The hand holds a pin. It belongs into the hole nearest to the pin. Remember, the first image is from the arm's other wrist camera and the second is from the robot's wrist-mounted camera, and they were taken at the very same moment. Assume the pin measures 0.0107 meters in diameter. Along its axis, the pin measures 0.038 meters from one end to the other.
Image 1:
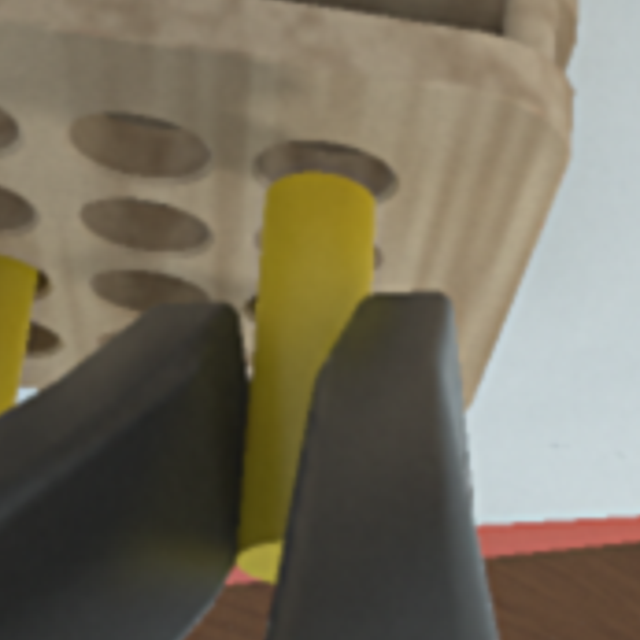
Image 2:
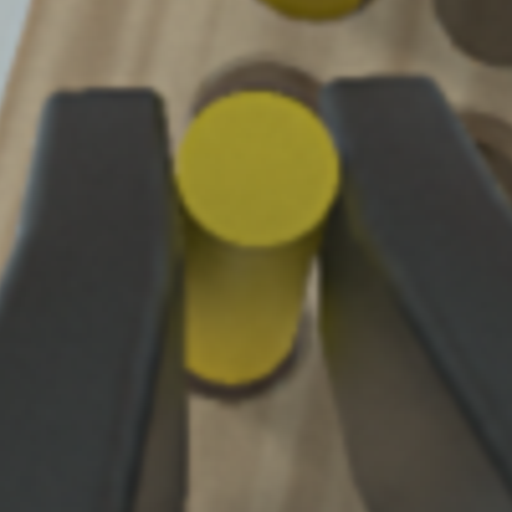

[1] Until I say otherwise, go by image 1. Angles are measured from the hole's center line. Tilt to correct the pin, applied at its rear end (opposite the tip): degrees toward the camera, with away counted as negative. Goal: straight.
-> -6°
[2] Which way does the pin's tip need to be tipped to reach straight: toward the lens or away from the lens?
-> Toward the lens, by 6°.
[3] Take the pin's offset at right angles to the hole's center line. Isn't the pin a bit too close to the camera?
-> Yes
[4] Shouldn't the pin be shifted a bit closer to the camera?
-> No
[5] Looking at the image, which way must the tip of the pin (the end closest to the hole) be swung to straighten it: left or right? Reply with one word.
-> right
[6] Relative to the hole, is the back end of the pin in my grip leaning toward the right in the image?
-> Yes
